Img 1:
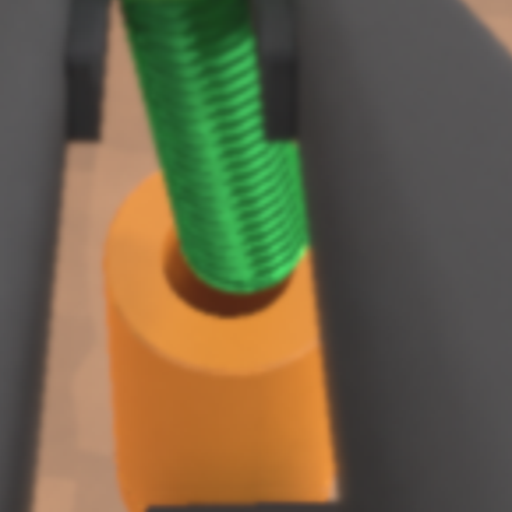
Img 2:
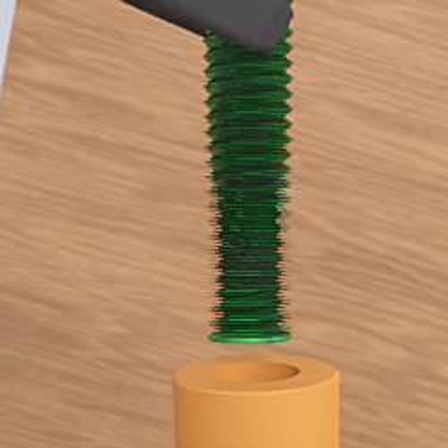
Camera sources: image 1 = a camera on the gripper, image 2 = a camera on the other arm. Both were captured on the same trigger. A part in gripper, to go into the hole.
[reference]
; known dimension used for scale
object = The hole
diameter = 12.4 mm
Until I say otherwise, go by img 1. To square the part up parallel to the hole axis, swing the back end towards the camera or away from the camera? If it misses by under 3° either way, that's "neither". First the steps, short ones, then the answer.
Leading end at (244, 237)
30 mm back along its center line: (203, 40)
If it were straight, that would be at (250, 41)
The difference has a component of 1.4 px away from the camera
At about 10.18 px/mm, that's 1.4 / 10.18 = 0.1 mm
Its back end leans asin(0.1 / 30) = 0° that way
=> neither
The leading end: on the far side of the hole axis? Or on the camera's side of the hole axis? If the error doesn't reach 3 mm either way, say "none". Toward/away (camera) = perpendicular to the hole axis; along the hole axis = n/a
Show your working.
Img 1: leading end at (244, 237), hole at (228, 257)
Img 2: leading end at (250, 340), hole at (255, 371)
Let g be the gap along the axis, d the offset away from img 1's camera, and s the offset to the right in img 1
s ≈ 1.5 mm
In img 1 it looks 1.9 mm out along the axis: 0.5 g + 0.86 d - 0.01 s = 1.9
In img 2 it looks 4.3 mm out along the axis: 0.97 g - 0.01 d - 0.23 s = 4.3
Solving: g = 4.8 mm, d = -0.6 mm
=> none
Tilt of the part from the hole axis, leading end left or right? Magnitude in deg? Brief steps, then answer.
Leading end at (244, 237)
30 mm back along its center line: (203, 40)
If it were straight, that would be at (250, 41)
The difference has a component of 47.7 px left
At about 12.55 px/mm, that's 47.7 / 12.55 = 3.8 mm
Its back end leans asin(3.8 / 30) = 7° that way, so its leading end points right
=> Right, 7°
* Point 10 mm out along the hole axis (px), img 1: (229, 199)
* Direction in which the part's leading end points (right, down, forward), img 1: [0.16, 0.70, 0.70]
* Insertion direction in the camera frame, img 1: [0.03, 0.69, 0.72]
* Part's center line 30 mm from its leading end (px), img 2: (248, 112)
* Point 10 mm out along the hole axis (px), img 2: (254, 300)
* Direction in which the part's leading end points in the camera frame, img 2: [0.01, 0.99, 0.16]
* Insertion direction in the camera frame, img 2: [0.02, 0.96, 0.28]
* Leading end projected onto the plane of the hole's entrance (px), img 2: (250, 374)
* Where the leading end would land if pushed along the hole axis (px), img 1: (243, 263)
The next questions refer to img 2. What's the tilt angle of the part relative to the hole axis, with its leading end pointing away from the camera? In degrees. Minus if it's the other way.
-7
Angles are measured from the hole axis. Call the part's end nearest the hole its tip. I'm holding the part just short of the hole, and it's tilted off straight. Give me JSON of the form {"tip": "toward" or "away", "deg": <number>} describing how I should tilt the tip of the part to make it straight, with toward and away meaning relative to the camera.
{"tip": "away", "deg": 7}
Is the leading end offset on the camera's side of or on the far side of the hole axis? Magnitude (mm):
Camera's side, 1.4 mm
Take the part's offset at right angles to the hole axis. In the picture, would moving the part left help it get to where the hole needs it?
No
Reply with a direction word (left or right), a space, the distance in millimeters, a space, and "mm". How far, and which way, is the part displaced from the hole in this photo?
left 0.7 mm
